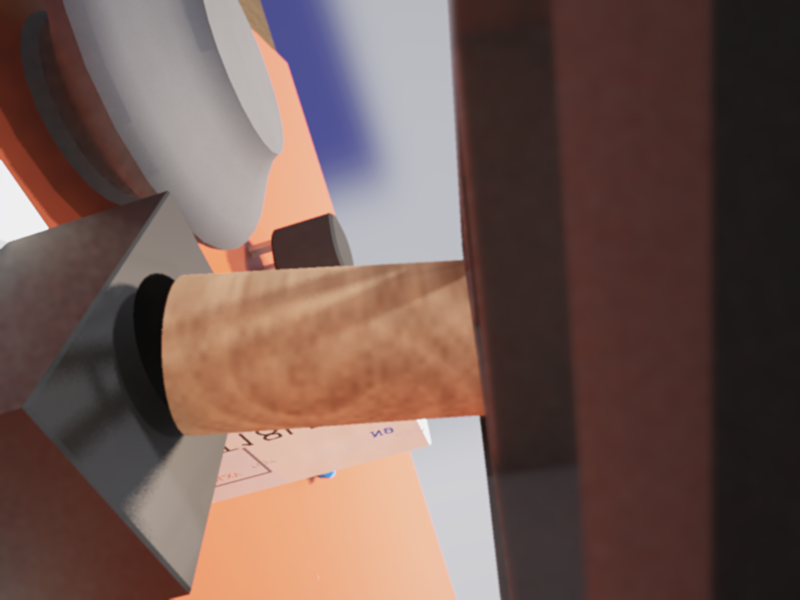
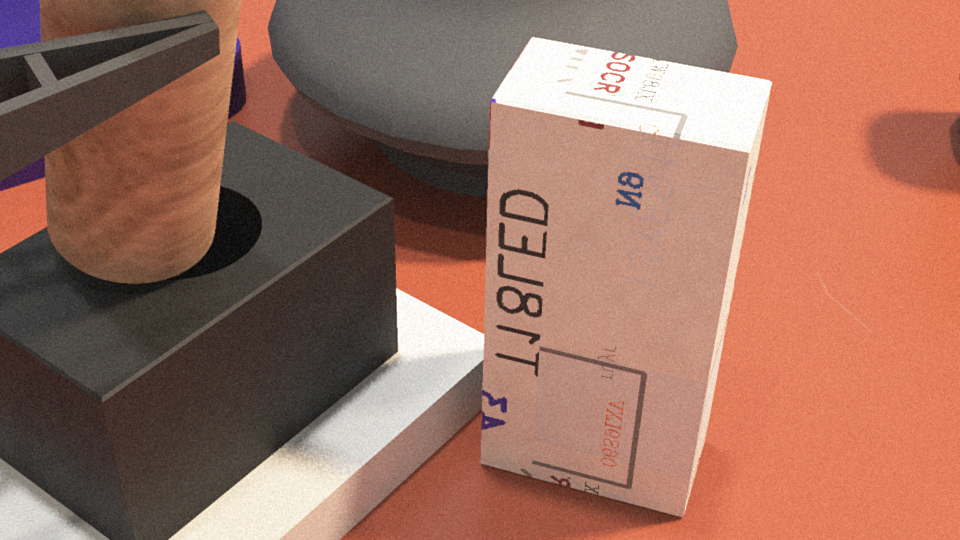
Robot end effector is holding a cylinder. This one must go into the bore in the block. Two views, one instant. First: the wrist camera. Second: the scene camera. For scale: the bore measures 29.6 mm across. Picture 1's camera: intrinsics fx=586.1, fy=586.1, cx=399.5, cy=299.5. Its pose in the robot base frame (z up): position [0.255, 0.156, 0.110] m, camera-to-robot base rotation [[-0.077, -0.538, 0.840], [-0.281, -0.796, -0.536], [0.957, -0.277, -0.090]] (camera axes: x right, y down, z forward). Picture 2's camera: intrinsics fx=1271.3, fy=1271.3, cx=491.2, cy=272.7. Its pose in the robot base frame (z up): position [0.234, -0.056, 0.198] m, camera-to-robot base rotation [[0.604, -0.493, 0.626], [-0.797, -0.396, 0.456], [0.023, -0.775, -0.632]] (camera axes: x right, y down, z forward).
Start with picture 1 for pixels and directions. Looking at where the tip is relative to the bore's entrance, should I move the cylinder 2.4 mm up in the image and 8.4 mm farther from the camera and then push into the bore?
No. Tilt the cylinder's rear end 13 degrees up in the image and 8 degrees closer to the camera, pivoting on its tip. Then make that move, and slide it straight in.
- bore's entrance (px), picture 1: x=178, y=345
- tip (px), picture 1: x=190, y=354
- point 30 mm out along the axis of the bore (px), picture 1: x=322, y=302
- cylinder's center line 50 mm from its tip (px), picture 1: x=462, y=337
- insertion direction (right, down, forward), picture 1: [-0.96, 0.28, 0.09]
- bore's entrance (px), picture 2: x=181, y=229
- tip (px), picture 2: x=132, y=221
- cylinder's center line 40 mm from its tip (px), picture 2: x=139, y=47
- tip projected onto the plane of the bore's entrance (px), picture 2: x=137, y=246
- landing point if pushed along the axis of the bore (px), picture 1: x=161, y=363

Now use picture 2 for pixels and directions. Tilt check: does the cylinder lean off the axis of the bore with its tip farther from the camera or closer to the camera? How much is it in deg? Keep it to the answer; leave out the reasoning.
farther, 12 degrees

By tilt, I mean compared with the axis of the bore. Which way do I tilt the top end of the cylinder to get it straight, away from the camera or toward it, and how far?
Away from the camera, 12 degrees
